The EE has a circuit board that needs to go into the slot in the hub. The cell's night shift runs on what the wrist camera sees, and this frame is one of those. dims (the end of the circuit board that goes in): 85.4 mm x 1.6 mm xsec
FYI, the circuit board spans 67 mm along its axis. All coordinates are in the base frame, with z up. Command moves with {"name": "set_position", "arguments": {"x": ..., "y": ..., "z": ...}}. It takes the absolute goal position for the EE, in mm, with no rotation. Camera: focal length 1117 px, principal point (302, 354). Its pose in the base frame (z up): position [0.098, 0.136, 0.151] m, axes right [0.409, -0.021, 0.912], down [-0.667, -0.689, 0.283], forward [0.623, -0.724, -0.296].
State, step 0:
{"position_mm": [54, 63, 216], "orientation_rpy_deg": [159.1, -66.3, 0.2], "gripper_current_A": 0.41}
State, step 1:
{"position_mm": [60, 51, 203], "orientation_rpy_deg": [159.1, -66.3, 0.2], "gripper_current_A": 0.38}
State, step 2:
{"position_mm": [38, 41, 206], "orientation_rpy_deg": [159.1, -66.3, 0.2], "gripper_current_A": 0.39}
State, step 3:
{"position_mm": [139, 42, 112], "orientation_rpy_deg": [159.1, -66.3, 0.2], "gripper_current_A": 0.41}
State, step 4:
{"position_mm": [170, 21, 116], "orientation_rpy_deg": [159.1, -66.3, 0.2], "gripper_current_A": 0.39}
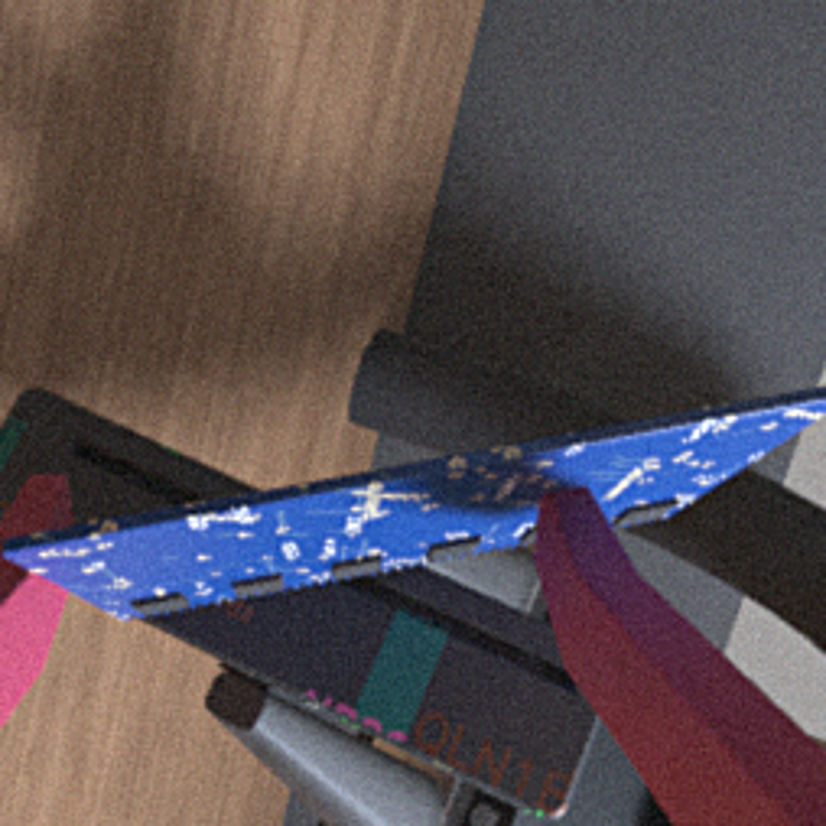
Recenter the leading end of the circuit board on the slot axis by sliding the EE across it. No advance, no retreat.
{"name": "set_position", "arguments": {"x": 166, "y": 21, "z": 104}}

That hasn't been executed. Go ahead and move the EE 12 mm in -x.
{"name": "set_position", "arguments": {"x": 158, "y": 21, "z": 116}}

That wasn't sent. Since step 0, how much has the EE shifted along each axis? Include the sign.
[116, -42, -100]
